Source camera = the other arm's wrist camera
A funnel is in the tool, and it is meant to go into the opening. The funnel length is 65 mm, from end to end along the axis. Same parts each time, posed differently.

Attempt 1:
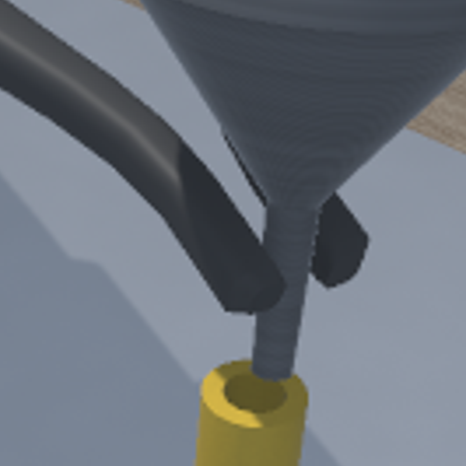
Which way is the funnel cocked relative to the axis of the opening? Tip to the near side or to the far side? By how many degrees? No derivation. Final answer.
9.3 deg to the near side
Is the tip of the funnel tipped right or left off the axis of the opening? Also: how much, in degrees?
0.6 deg left
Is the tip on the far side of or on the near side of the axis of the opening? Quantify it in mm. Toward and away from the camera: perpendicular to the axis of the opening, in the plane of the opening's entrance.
0.6 mm to the far side
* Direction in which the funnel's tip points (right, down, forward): [-0.06, 0.87, 0.49]

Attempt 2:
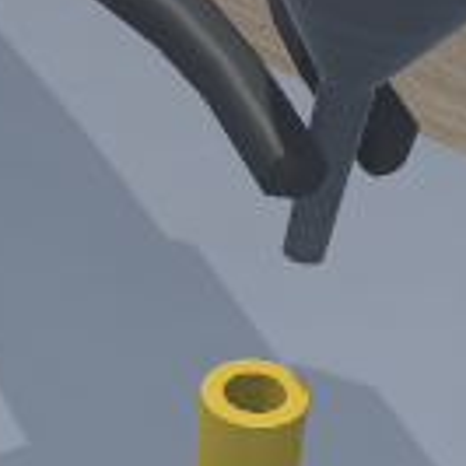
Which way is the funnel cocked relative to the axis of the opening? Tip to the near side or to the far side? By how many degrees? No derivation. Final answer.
3.4 deg to the near side
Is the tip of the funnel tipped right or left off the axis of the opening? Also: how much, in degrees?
6.4 deg left
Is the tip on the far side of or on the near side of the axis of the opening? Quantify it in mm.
4.5 mm to the far side
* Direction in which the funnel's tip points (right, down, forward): [-0.15, 0.80, 0.59]

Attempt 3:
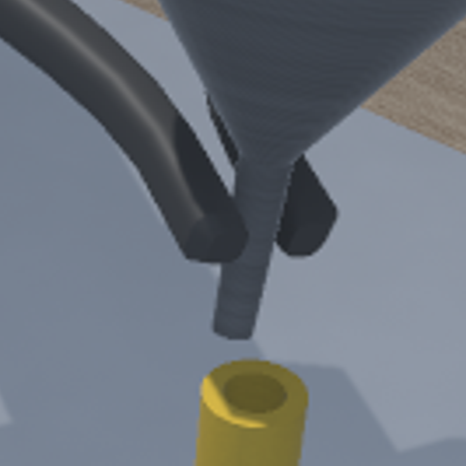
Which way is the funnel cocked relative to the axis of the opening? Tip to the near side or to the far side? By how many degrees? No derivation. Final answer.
9.8 deg to the near side
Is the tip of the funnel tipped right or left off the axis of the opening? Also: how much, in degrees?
4.7 deg left
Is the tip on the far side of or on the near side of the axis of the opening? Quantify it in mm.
0.2 mm to the far side
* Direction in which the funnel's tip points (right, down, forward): [-0.13, 0.86, 0.49]

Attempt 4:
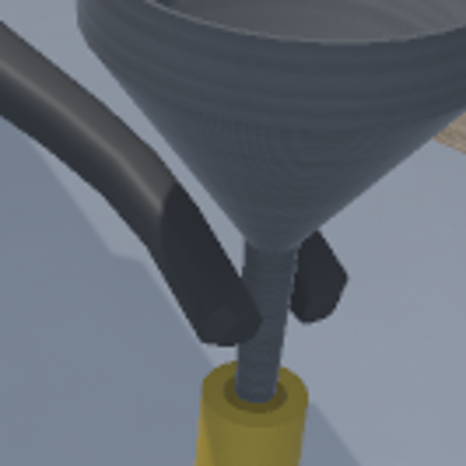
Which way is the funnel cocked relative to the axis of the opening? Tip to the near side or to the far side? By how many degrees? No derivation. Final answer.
0.0 deg
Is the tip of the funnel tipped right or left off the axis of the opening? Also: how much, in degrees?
0.0 deg
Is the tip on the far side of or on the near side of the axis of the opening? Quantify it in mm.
0.0 mm
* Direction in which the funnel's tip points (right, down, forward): [-0.03, 0.78, 0.63]

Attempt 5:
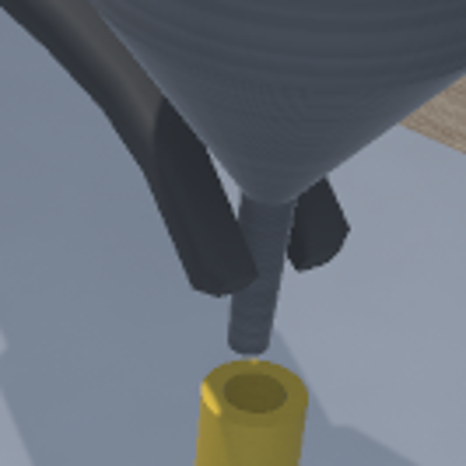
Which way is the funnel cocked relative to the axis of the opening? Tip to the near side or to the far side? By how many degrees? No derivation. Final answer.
3.3 deg to the far side
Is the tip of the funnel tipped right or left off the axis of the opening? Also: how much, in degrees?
1.3 deg left
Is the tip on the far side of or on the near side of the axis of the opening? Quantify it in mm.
1.1 mm to the near side
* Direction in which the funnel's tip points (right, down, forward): [-0.05, 0.74, 0.67]

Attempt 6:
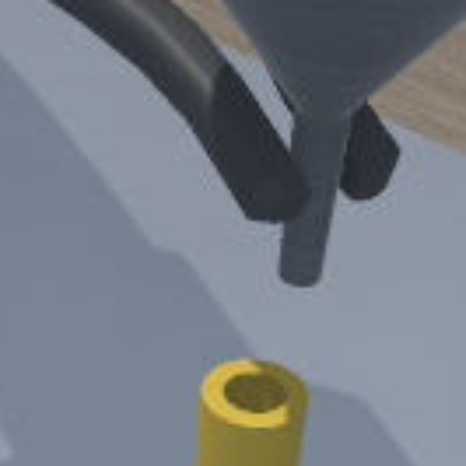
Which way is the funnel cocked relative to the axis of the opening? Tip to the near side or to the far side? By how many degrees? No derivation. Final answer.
0.6 deg to the far side
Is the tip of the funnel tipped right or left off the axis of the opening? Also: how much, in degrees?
0.8 deg left
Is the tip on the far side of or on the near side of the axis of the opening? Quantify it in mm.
1.7 mm to the far side
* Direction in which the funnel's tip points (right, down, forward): [-0.04, 0.77, 0.63]

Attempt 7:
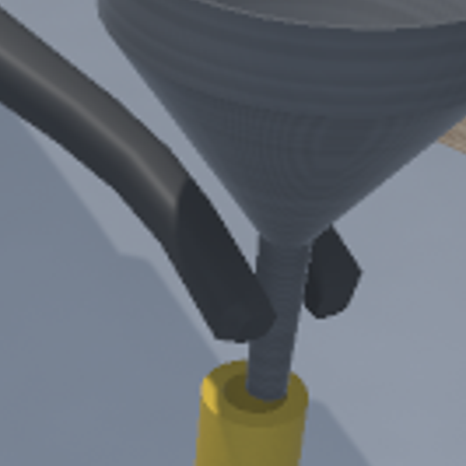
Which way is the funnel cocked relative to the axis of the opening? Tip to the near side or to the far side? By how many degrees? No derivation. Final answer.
1.5 deg to the near side
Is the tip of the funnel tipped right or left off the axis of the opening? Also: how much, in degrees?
0.6 deg left
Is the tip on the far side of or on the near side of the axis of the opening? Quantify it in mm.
1.0 mm to the far side
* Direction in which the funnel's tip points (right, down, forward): [-0.05, 0.79, 0.60]

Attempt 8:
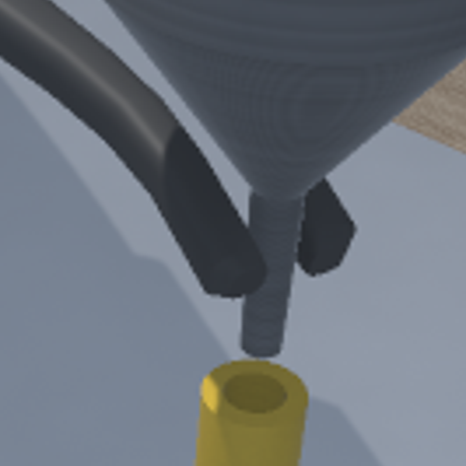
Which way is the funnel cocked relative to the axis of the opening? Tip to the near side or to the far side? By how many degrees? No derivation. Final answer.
0.1 deg to the near side
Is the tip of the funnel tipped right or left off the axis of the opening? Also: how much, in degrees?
0.1 deg right
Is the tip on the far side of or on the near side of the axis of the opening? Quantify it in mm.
0.5 mm to the far side
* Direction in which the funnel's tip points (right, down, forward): [-0.03, 0.78, 0.62]
